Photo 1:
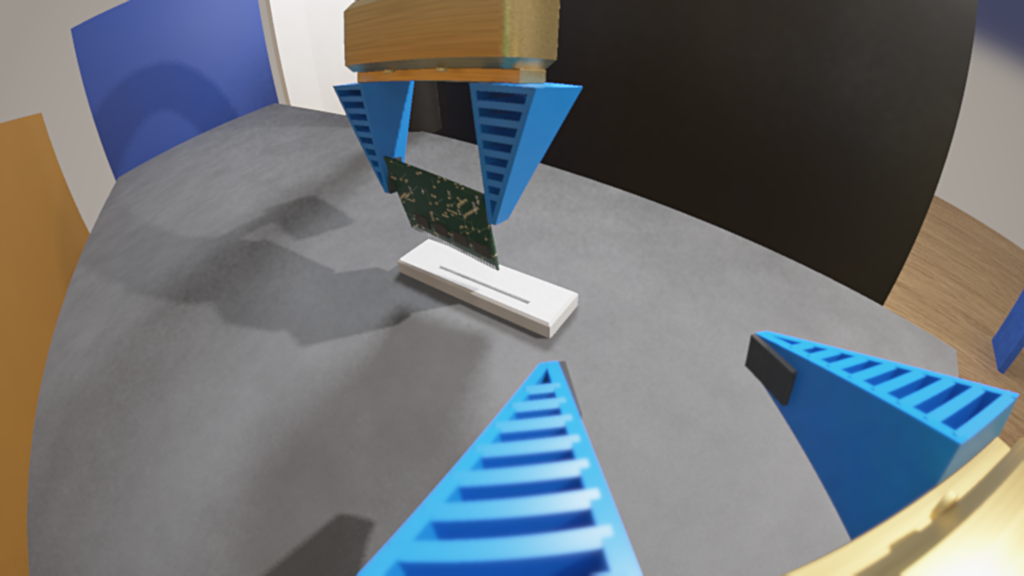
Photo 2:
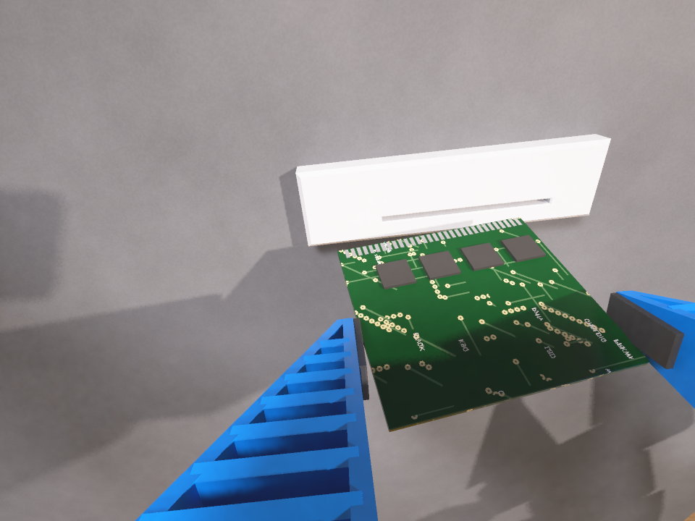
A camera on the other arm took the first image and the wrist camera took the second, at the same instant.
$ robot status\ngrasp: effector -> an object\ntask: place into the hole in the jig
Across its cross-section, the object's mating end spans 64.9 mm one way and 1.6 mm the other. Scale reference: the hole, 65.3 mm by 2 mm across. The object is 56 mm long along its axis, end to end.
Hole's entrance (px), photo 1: (480, 283)
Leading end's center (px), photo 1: (452, 247)
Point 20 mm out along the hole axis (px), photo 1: (476, 253)
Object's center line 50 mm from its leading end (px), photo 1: (431, 181)
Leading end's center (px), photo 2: (431, 234)
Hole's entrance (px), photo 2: (466, 210)
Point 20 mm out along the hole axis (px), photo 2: (488, 234)
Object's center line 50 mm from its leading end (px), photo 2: (512, 372)
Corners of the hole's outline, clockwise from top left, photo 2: (384, 217), (549, 199), (548, 203), (384, 222)
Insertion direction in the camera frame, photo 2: [-0.06, -0.51, 0.86]
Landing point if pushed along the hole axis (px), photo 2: (418, 213)
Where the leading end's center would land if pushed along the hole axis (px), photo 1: (456, 272)
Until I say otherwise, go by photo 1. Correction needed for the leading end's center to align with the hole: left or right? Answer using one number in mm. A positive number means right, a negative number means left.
12.5
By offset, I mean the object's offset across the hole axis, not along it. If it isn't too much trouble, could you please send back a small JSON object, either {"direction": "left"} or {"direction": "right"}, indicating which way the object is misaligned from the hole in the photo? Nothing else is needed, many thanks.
{"direction": "left"}
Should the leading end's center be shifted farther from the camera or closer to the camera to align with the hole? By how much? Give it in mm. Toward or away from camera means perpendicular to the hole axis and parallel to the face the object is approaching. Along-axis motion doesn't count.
Closer, 13.7 mm
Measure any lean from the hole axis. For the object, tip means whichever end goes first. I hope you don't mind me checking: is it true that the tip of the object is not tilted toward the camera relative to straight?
Yes
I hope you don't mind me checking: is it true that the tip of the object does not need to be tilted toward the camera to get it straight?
No
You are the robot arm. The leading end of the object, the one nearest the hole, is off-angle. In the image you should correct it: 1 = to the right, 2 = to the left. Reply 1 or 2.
2
